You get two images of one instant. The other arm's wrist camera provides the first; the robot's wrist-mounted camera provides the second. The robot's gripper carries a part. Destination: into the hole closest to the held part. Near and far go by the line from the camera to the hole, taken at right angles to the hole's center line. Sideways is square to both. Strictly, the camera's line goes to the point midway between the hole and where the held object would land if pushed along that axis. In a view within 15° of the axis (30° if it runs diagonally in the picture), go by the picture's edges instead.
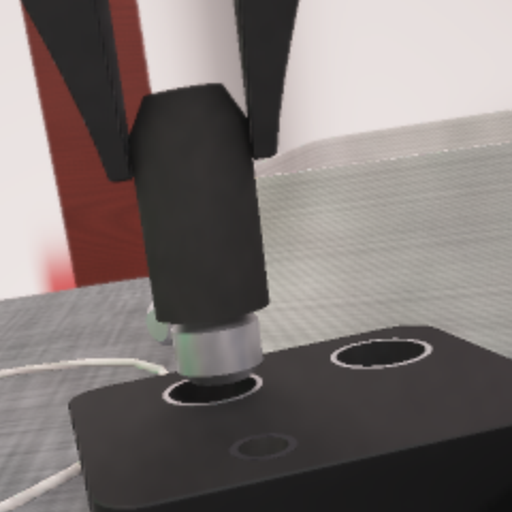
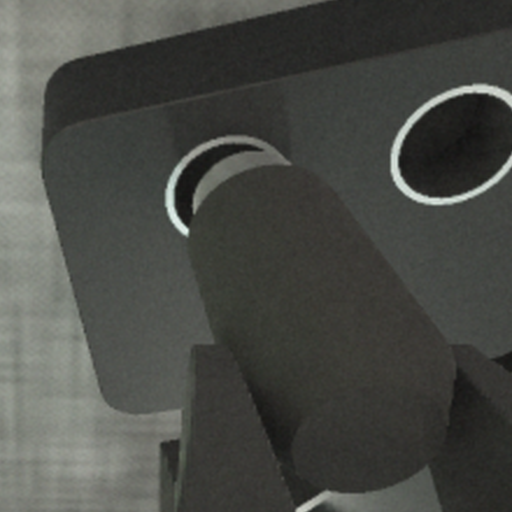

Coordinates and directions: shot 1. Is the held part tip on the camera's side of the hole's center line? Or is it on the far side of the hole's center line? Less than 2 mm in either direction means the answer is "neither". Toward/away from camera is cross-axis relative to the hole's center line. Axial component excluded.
neither

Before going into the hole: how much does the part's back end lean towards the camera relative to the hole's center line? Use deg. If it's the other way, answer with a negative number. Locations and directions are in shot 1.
-3

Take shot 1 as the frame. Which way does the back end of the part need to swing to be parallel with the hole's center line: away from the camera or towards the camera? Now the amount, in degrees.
Towards, 3°

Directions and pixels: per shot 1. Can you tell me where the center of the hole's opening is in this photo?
(212, 388)

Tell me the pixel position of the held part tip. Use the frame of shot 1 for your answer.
(221, 376)

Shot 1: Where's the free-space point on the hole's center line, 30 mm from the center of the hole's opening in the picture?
(191, 243)

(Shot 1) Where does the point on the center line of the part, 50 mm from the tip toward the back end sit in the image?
(186, 123)

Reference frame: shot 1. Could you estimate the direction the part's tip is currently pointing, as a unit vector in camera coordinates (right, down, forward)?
[0.16, 0.94, 0.29]

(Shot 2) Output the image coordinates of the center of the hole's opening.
(228, 193)

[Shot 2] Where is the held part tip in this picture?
(244, 195)

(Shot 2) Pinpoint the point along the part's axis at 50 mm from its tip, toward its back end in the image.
(347, 401)

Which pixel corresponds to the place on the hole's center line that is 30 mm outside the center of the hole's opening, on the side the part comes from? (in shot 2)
(270, 300)

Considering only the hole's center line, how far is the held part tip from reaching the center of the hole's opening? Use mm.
1.9 mm

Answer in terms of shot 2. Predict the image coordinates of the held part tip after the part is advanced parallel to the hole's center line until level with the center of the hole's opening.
(241, 189)

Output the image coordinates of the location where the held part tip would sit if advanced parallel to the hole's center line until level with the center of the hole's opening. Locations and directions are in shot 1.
(222, 385)

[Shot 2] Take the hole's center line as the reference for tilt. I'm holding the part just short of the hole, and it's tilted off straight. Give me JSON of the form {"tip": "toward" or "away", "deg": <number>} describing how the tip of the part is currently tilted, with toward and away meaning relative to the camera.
{"tip": "away", "deg": 2}
